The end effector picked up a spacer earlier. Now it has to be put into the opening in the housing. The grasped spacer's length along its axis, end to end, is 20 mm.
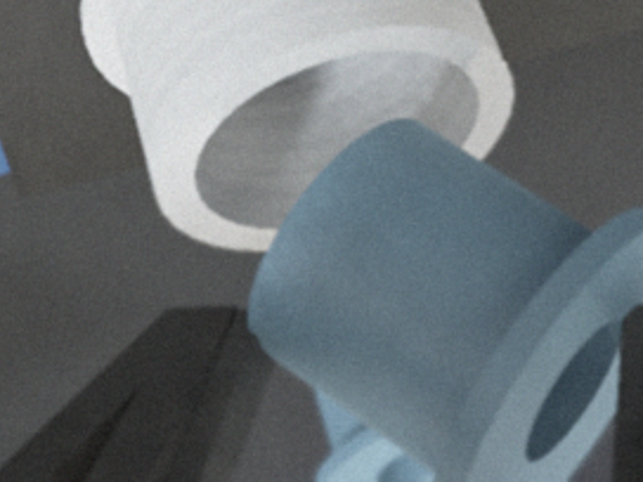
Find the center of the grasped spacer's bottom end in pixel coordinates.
(344, 234)
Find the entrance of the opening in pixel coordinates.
(341, 144)
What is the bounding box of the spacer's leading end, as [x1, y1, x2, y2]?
[248, 118, 431, 352]
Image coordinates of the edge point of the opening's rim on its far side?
(364, 213)
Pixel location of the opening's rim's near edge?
(315, 64)
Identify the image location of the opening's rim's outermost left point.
(198, 194)
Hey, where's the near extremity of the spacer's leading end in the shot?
(323, 168)
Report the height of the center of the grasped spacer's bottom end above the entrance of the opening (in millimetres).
6
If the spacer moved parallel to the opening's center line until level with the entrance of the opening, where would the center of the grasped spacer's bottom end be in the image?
(321, 164)
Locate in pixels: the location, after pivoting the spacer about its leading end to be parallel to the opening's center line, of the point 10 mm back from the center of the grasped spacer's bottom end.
(387, 361)
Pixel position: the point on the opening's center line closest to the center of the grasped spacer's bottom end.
(365, 214)
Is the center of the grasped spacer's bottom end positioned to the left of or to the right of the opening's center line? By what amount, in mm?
2 mm left
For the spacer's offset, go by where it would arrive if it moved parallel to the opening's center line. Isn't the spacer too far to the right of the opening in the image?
No
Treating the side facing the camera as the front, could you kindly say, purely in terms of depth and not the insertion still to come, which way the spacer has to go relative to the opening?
Toward the front
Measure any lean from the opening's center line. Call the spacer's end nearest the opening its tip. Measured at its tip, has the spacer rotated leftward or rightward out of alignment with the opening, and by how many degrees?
Leftward, 32°
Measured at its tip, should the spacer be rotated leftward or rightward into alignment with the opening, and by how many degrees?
Rightward, 32°
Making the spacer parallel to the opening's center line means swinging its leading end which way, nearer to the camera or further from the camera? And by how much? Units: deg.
1° further
